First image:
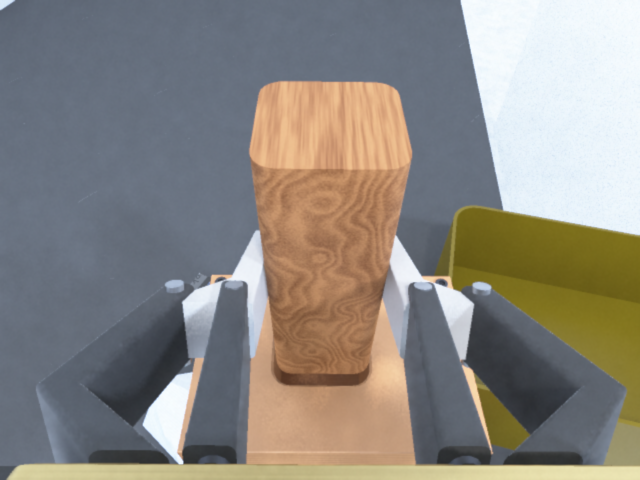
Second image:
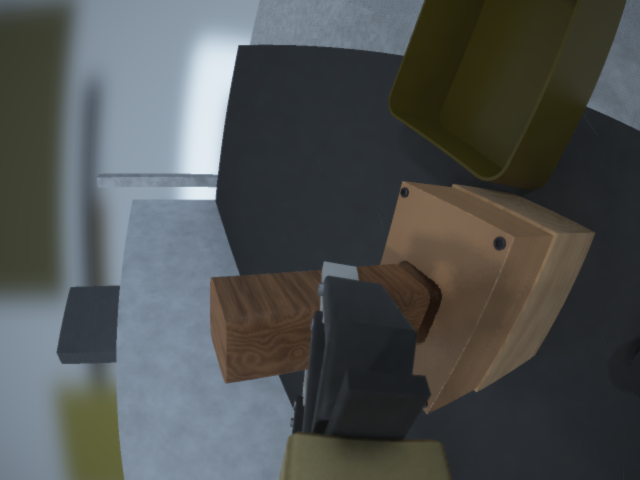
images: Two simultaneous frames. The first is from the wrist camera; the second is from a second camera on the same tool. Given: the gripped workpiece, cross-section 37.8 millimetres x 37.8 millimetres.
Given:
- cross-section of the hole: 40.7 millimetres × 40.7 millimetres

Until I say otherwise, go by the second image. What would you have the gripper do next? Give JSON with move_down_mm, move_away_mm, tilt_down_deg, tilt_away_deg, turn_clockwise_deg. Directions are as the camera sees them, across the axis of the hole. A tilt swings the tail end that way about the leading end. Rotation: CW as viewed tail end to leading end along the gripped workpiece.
{"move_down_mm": 0.3, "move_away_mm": 0.2, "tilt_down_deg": 0, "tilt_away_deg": 0, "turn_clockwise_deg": 0}
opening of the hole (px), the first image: (321, 340)
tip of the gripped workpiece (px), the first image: (322, 331)
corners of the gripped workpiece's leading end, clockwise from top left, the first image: (280, 294), (363, 295), (370, 373), (275, 373)
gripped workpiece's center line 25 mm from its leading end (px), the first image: (323, 298)
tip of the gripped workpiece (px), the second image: (401, 303)
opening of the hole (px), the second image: (410, 302)
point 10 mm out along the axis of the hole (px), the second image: (397, 304)
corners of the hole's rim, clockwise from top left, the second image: (399, 256), (444, 291), (420, 348), (382, 310)
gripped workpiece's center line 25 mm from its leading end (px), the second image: (366, 309)
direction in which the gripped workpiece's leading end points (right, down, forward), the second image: [0.89, -0.03, 0.46]
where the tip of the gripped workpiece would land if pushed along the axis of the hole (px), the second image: (410, 301)
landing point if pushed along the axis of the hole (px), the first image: (322, 339)
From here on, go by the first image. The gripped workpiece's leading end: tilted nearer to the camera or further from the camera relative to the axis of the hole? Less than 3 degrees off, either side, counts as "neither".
neither
